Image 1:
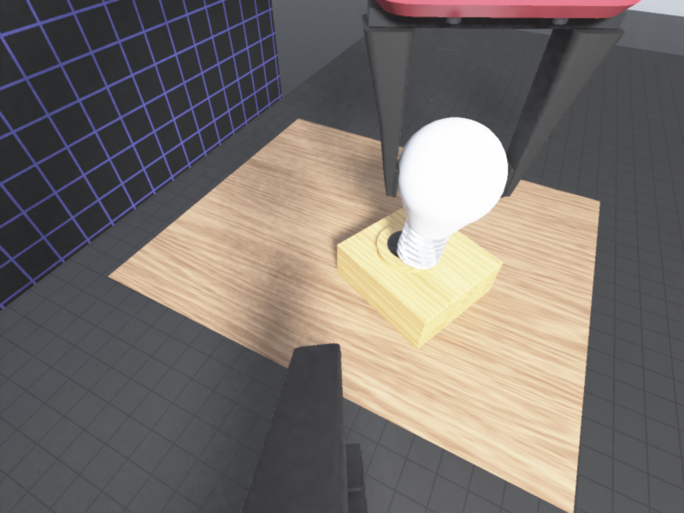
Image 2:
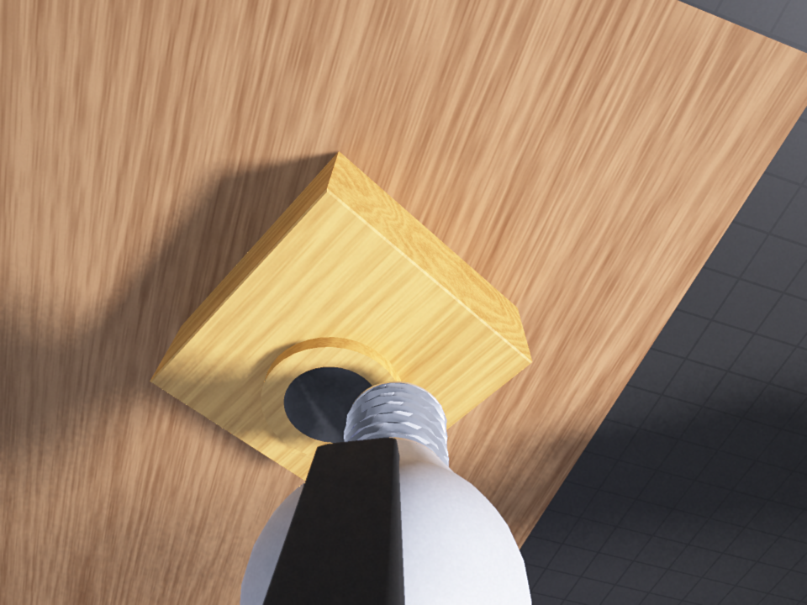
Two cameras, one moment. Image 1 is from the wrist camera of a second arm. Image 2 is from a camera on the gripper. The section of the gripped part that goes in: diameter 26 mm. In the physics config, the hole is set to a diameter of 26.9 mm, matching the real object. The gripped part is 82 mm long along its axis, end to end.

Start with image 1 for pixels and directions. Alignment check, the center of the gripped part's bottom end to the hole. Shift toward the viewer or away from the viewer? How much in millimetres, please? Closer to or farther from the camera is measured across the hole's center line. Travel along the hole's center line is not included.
away, 17.4 mm
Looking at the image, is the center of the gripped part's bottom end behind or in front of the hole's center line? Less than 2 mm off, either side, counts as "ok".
in front
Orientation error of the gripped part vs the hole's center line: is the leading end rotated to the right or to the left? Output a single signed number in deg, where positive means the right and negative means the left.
-7
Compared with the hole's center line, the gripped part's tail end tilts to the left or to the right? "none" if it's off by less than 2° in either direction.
right
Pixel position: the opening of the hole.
[407, 244]
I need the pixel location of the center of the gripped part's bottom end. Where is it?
[417, 253]
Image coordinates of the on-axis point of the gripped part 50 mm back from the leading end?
[444, 185]
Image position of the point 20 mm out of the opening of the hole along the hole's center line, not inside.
[412, 221]
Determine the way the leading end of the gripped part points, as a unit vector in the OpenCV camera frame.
[-0.13, 0.67, 0.74]
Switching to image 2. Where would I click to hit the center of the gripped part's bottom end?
[396, 421]
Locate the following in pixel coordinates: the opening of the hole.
[332, 406]
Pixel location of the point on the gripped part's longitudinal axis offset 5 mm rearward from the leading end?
[396, 432]
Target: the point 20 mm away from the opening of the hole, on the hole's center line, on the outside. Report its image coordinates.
[323, 456]
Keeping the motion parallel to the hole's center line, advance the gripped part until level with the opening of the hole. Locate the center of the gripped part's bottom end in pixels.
[397, 393]
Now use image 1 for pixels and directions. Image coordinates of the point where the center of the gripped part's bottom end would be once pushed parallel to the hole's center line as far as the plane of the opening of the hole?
[414, 266]
